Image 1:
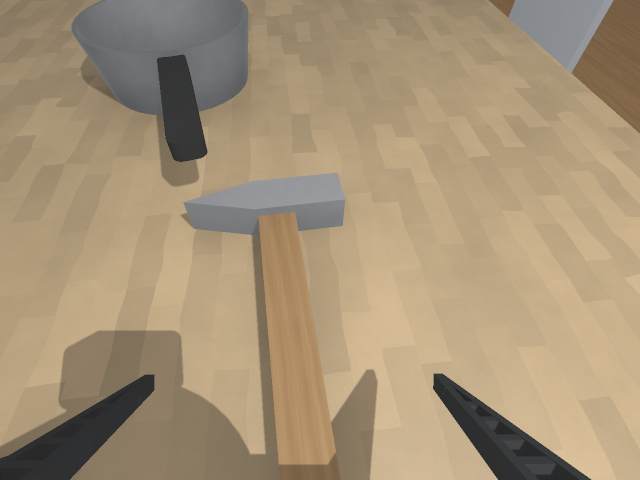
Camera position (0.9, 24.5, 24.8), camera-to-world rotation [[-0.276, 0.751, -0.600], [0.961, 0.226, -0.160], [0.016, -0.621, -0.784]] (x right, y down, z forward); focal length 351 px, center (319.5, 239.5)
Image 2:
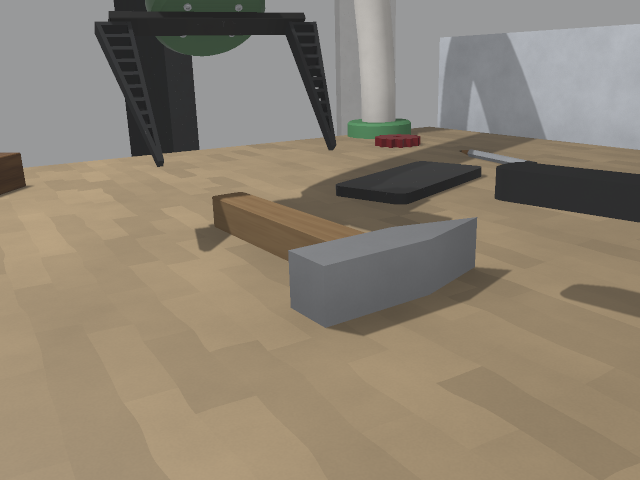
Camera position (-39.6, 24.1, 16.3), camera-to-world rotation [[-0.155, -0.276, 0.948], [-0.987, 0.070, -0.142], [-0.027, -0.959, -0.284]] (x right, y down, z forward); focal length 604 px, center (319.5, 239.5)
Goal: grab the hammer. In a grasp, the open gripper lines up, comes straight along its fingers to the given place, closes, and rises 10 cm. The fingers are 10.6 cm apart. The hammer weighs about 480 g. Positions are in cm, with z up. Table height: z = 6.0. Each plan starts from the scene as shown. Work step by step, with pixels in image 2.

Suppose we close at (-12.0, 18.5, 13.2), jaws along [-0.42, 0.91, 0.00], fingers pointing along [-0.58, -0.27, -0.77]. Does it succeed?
Open fingertips: (245, 141) and (431, 122)
Their height above the table: 7.2 cm
Way in: clear.
Between the pads: nothing. They close 5.7 cm short of it.
Answer: No.

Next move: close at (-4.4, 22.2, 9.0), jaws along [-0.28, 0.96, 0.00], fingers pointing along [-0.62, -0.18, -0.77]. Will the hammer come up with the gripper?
Open fingertips: (173, 203) and (342, 182)
Their height above the table: 3.0 cm
Way in: clear.
Between the pads: nothing. They close 1.0 cm short of it.
Answer: No
